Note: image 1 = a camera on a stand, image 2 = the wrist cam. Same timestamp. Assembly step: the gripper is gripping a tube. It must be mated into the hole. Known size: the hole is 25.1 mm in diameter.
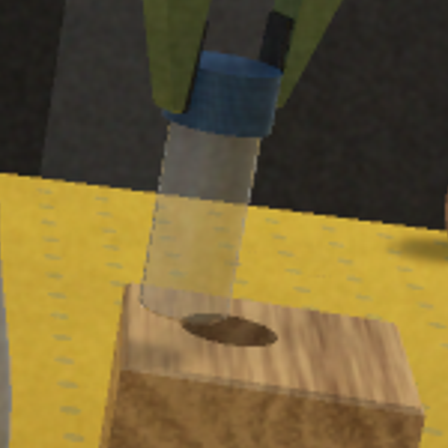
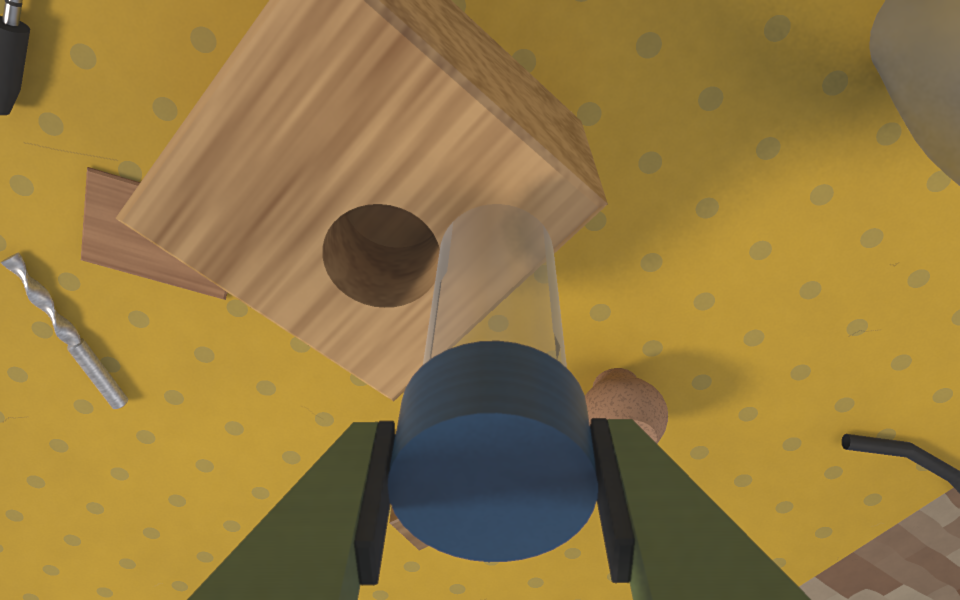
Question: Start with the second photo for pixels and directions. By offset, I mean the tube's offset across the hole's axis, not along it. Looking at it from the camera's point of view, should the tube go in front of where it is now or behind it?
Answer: behind

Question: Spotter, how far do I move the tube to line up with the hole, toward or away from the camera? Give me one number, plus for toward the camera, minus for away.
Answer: -9.4 mm

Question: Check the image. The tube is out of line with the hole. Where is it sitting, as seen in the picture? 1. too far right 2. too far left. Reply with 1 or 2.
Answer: 1

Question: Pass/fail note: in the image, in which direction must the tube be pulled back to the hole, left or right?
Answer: Left
